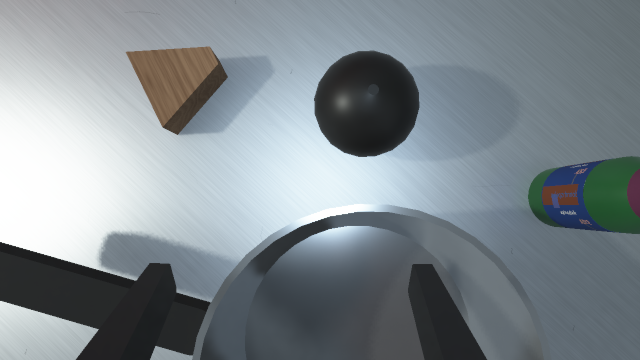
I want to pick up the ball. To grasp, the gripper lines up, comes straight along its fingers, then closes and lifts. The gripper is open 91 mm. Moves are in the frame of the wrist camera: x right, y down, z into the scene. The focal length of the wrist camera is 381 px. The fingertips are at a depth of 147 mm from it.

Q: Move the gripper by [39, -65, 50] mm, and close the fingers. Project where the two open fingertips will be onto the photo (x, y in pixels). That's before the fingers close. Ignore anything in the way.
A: [285, 124] and [462, 125]

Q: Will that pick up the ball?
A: No.
